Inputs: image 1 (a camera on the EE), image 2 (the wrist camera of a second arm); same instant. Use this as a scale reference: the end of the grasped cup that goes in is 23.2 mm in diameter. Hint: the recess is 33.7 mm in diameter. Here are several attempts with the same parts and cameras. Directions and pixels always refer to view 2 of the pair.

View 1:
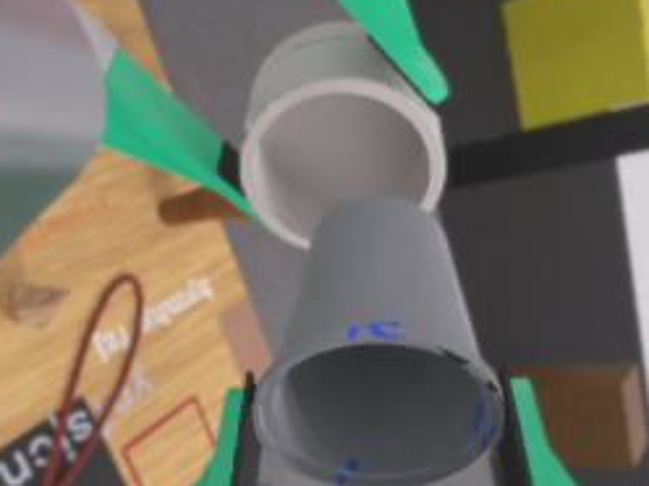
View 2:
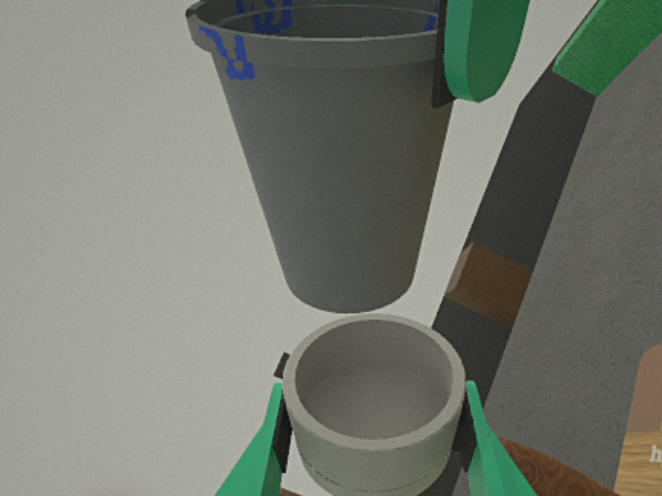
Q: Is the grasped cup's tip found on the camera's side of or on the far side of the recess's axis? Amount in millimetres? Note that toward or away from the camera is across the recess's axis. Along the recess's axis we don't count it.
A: 4.8 mm to the far side
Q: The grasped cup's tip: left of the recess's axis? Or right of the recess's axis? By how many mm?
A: 4.1 mm left
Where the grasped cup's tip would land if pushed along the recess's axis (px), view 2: (354, 356)

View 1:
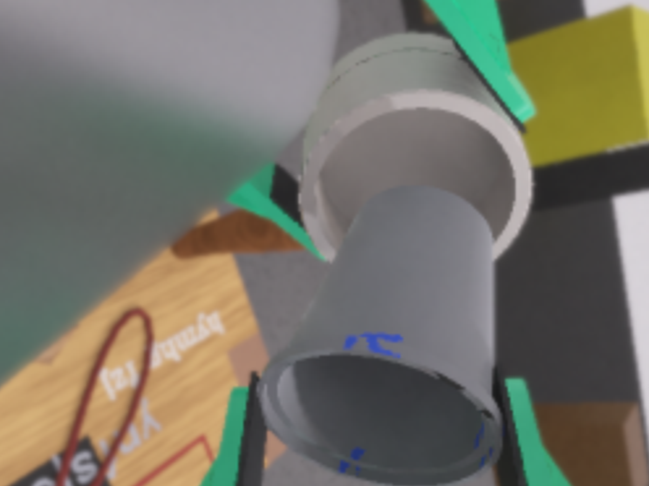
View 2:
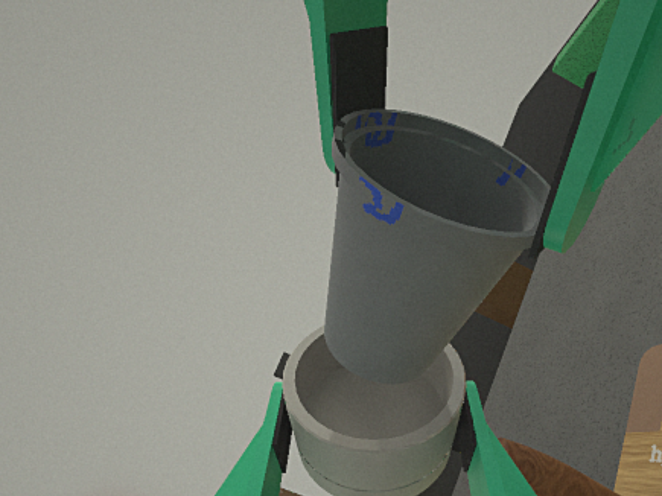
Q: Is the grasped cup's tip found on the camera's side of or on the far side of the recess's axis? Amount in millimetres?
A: 2.8 mm to the far side
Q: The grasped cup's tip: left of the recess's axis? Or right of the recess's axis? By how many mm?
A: 1.2 mm right
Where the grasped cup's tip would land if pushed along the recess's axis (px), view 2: (379, 362)

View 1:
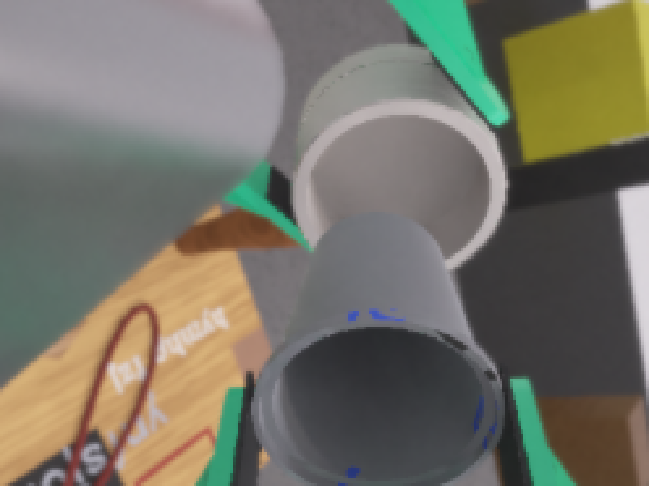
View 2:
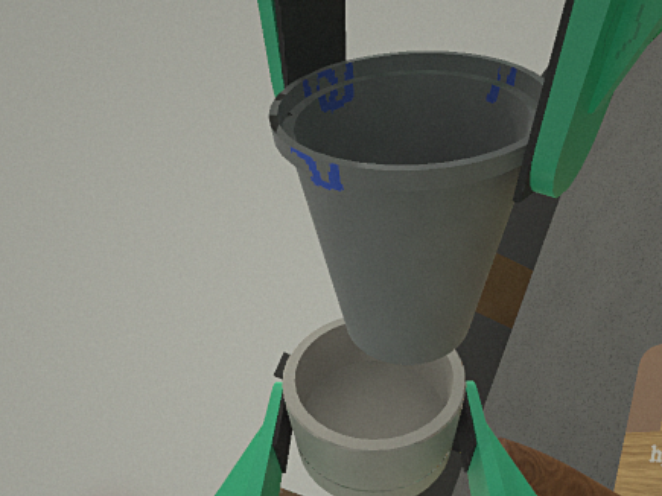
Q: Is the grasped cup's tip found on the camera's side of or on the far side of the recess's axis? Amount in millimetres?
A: 0.9 mm to the far side
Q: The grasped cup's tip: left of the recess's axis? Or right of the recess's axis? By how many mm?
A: 6.2 mm right
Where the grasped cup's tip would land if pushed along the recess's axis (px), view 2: (403, 369)

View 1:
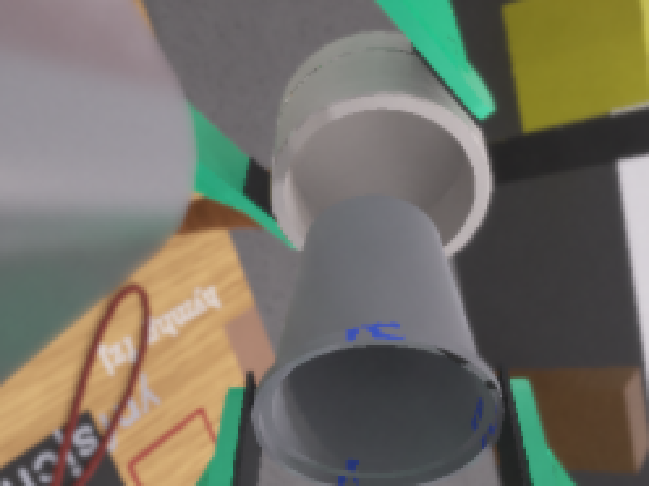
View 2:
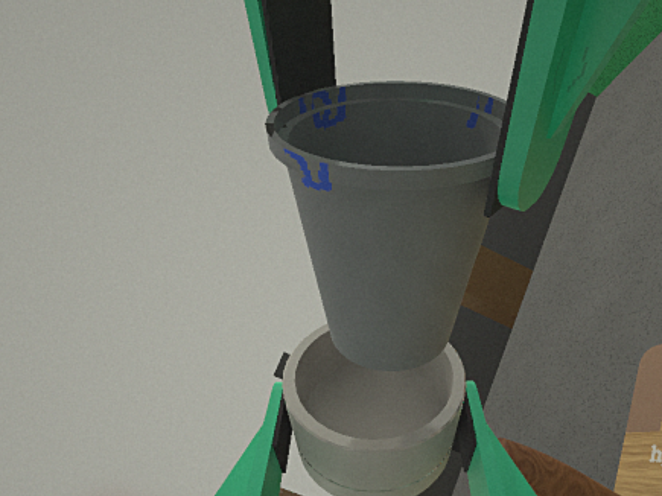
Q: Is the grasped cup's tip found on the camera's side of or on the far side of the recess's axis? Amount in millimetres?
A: 1.2 mm to the far side
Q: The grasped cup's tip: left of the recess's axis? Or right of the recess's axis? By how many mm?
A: 3.1 mm right
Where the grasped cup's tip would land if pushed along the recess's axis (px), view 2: (388, 367)

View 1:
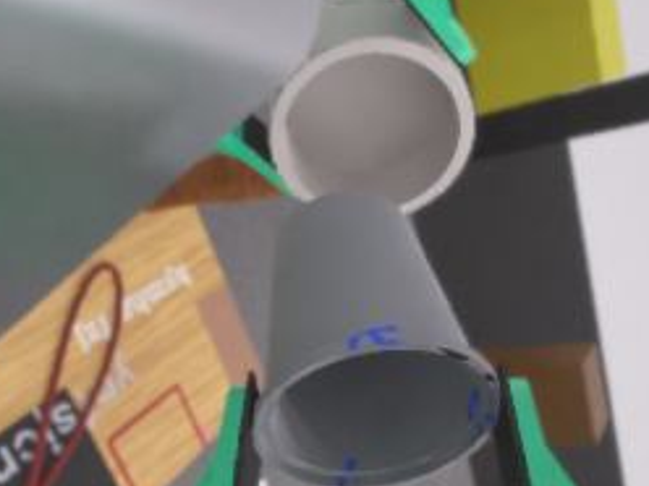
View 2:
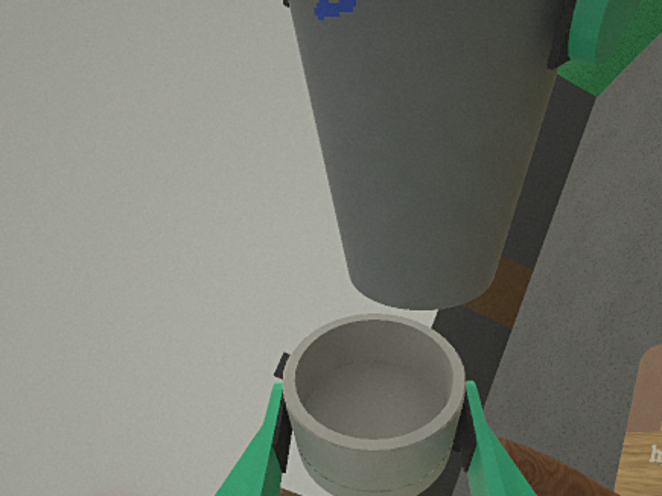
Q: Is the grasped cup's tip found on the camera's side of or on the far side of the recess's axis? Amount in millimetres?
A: 1.4 mm to the camera's side
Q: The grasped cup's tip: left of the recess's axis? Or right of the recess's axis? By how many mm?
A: 7.7 mm right
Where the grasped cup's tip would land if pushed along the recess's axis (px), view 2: (410, 378)

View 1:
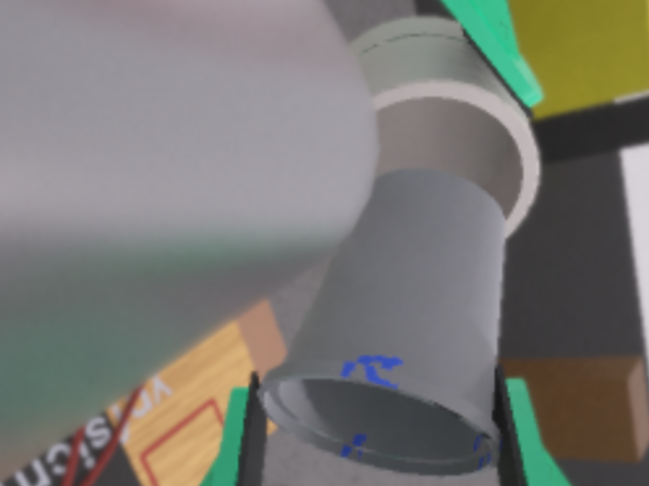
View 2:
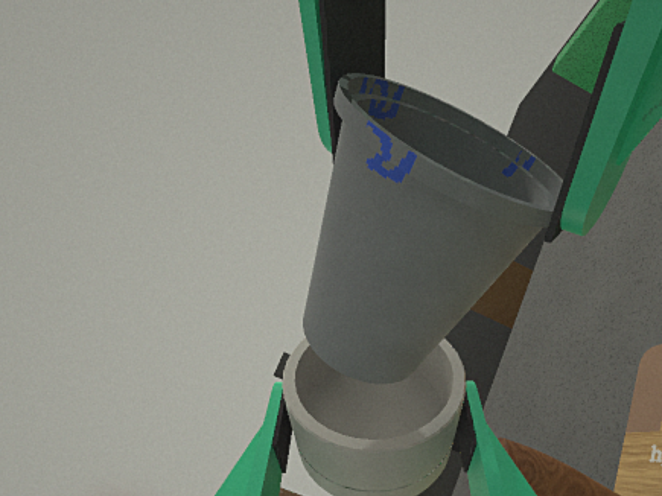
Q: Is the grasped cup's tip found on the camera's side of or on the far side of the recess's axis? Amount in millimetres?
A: 2.2 mm to the camera's side
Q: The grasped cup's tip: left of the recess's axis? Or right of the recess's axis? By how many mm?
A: 2.0 mm left
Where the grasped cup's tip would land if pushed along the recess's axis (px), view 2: (364, 379)
